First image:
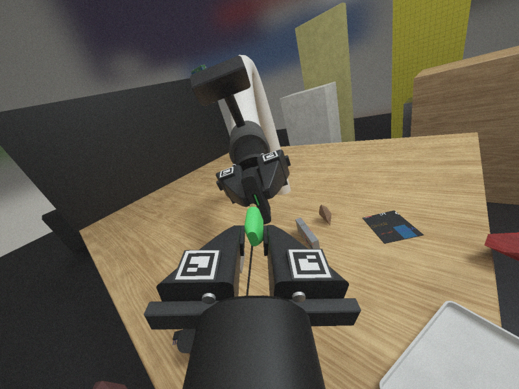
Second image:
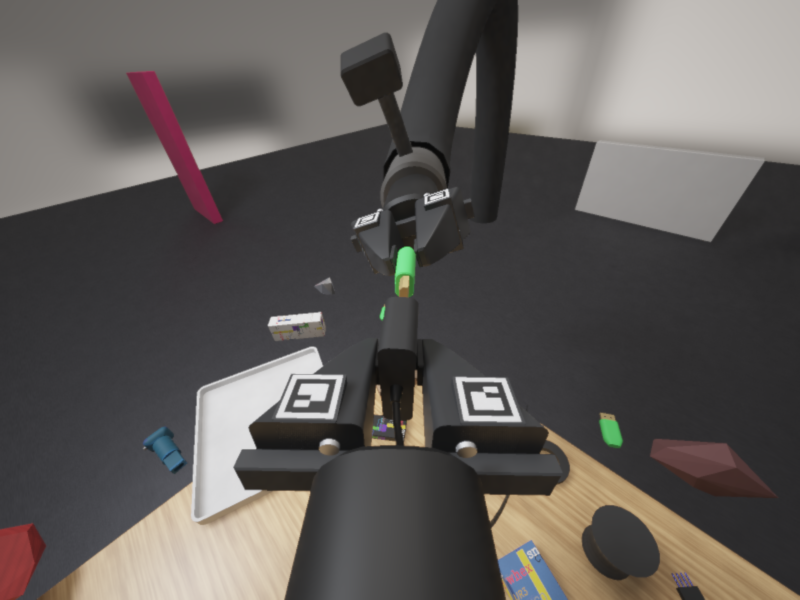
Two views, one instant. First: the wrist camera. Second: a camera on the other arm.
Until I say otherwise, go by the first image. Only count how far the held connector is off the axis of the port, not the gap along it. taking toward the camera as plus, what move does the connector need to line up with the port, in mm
-1.7 mm

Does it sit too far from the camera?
No.

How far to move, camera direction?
1.7 mm away from the camera.
